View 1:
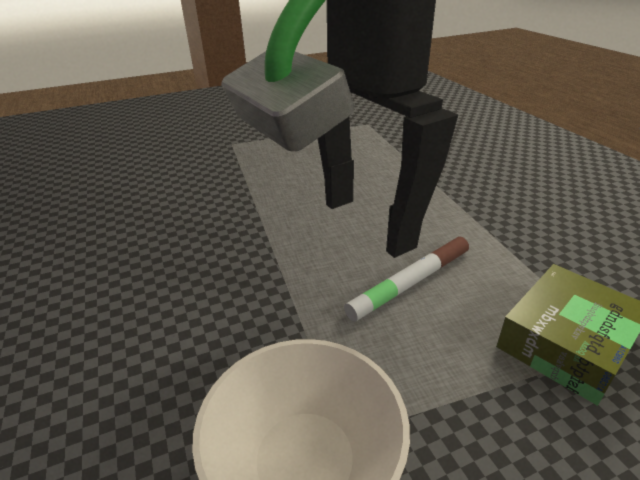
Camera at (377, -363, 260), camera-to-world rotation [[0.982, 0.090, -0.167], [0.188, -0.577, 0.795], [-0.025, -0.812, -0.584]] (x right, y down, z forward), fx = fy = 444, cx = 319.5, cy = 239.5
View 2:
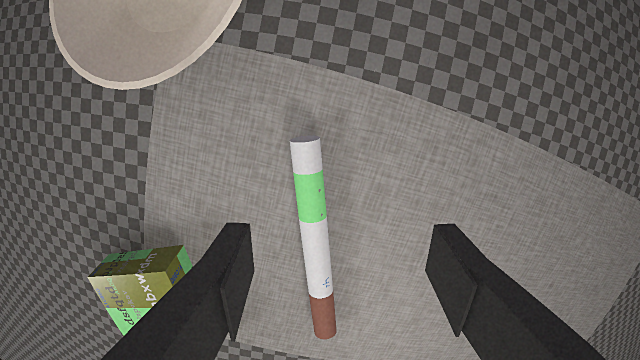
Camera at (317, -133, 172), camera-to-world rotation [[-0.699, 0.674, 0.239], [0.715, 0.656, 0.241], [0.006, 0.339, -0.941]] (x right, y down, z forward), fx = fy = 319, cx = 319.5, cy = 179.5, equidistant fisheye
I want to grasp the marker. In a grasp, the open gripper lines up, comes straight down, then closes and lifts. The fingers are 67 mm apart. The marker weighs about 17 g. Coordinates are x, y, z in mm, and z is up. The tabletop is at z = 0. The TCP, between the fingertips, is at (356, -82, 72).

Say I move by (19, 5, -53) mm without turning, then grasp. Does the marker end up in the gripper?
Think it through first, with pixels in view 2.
Open fingertips: (256, 222) and (379, 224)
Their height above the table: 19 mm
Way in: clear.
Between the pads: nothing. They close 3 mm short of it.
Answer: No
